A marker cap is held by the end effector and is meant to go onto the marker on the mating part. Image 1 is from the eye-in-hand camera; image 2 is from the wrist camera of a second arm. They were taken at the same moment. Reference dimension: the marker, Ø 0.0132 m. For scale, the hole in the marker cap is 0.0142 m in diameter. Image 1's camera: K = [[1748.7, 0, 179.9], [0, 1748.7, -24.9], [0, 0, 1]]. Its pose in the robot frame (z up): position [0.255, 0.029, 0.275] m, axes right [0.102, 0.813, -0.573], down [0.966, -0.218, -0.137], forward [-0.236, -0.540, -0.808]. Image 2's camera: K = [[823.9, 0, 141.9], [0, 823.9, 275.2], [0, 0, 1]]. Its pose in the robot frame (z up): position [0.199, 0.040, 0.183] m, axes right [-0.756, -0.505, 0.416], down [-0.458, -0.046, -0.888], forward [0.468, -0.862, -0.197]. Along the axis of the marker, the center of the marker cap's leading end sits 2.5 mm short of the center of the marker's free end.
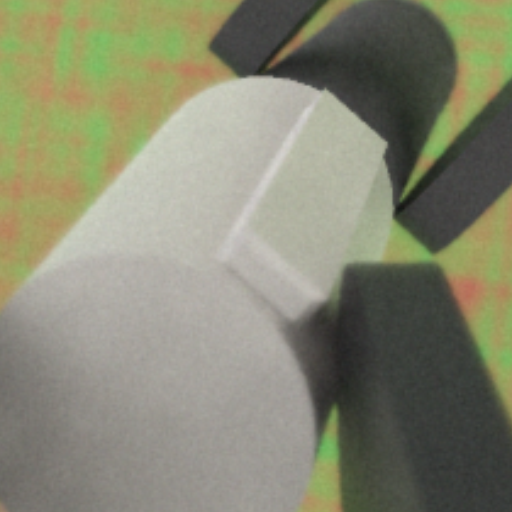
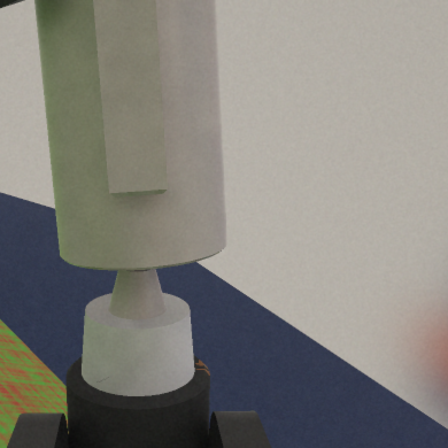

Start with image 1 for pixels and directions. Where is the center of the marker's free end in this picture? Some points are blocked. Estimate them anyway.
x=264, y=215
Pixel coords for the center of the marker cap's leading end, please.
x=267, y=198
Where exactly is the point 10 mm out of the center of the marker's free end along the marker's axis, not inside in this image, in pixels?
x=239, y=246
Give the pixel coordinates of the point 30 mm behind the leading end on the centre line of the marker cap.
x=174, y=360
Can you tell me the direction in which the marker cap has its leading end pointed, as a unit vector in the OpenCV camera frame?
[0.22, -0.18, 0.96]
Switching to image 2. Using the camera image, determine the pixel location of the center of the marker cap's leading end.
x=143, y=249
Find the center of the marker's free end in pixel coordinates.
x=137, y=266
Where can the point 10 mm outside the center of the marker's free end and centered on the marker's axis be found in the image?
x=136, y=177
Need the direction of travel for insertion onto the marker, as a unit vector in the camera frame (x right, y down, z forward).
[0.01, 0.94, 0.33]
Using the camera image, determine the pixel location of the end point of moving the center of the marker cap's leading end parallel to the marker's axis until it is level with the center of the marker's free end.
x=143, y=271
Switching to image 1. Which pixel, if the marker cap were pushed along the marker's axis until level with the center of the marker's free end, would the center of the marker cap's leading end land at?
x=272, y=191
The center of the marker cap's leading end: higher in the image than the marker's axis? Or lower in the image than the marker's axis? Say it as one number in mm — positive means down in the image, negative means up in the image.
-1.8
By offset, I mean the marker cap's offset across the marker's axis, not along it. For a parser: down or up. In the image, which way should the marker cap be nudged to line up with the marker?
down
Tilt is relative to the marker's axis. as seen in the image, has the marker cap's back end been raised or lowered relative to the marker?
it's been lowered.
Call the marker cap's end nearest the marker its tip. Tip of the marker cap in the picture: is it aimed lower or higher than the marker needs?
higher
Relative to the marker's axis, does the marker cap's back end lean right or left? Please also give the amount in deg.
left, 0.1°
